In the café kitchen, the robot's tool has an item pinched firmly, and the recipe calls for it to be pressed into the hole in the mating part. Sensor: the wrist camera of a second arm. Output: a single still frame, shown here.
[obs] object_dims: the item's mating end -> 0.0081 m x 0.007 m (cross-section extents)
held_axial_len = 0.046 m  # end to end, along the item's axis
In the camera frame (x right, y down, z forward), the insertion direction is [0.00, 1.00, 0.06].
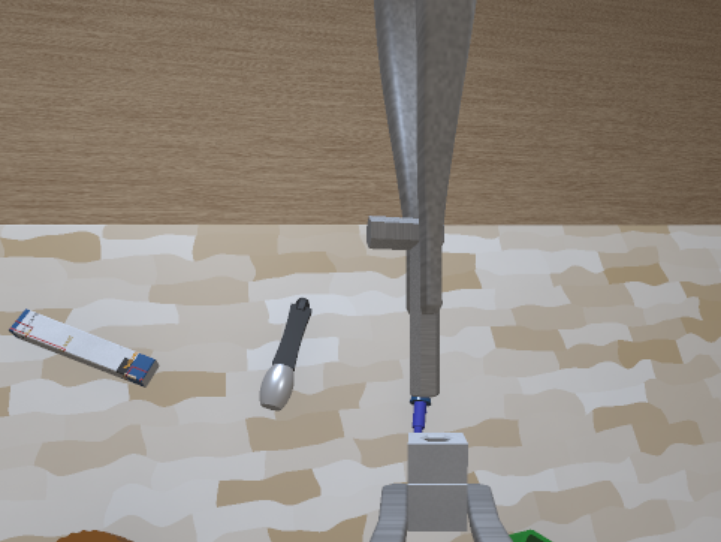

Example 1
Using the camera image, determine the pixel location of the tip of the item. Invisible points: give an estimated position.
[424, 395]

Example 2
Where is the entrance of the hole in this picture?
[436, 438]

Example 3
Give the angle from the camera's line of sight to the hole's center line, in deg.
78

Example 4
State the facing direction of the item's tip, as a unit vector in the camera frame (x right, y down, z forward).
[0.00, 1.00, 0.07]

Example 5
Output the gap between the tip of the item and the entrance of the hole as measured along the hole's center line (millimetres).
12.7

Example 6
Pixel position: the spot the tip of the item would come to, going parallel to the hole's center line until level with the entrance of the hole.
[424, 443]

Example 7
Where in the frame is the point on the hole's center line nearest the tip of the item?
[436, 392]

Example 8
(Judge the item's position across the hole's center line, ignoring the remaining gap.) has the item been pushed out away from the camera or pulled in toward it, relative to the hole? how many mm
pulled in toward the camera, 6.9 mm

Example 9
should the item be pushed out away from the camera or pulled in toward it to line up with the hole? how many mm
pushed out away from the camera, 6.9 mm

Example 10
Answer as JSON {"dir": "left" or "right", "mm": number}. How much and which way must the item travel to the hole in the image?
{"dir": "right", "mm": 3.2}

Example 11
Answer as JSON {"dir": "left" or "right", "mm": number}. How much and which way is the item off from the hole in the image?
{"dir": "left", "mm": 3.2}

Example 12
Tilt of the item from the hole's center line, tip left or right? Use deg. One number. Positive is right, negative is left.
0
